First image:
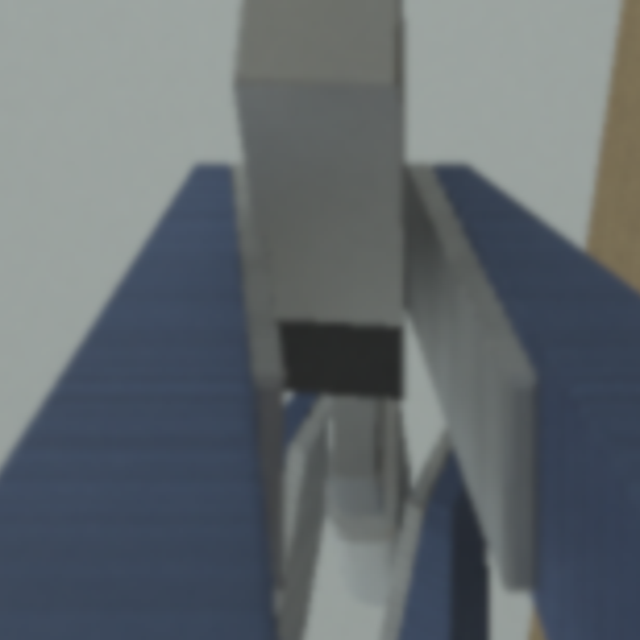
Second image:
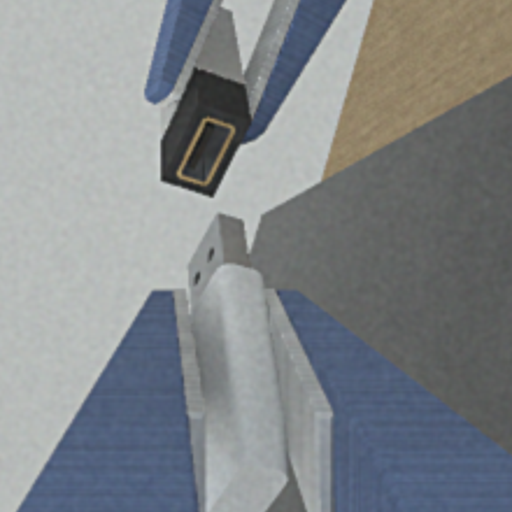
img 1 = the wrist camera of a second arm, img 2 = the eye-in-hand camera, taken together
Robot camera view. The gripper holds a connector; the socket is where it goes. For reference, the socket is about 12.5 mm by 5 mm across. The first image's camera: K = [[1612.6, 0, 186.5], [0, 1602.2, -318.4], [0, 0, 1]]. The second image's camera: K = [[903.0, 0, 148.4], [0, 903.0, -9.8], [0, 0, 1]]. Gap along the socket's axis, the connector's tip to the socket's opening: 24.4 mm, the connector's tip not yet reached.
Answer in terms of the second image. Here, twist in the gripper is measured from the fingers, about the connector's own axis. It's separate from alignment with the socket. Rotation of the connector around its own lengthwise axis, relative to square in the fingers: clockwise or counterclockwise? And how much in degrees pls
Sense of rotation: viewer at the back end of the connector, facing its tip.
clockwise, 21°

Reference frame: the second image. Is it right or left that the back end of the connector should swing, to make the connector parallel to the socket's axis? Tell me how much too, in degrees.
left, 1°

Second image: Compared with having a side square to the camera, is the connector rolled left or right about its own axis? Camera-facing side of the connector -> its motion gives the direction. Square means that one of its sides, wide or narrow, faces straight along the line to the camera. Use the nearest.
right

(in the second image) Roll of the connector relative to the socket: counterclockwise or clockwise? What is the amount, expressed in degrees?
0°

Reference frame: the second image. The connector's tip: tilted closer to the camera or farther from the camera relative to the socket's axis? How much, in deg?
closer, 5°

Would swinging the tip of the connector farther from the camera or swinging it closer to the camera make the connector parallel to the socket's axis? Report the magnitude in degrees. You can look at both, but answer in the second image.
farther, 5°
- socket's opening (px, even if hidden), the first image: [344, 291]
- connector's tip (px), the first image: [354, 410]
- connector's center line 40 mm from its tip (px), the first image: [380, 533]
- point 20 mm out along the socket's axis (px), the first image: [351, 390]
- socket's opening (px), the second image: [205, 152]
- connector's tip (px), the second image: [215, 242]
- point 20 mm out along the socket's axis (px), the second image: [212, 224]
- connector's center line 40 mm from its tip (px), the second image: [241, 492]
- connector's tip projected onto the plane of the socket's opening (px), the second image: [206, 152]
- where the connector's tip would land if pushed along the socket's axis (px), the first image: [345, 291]
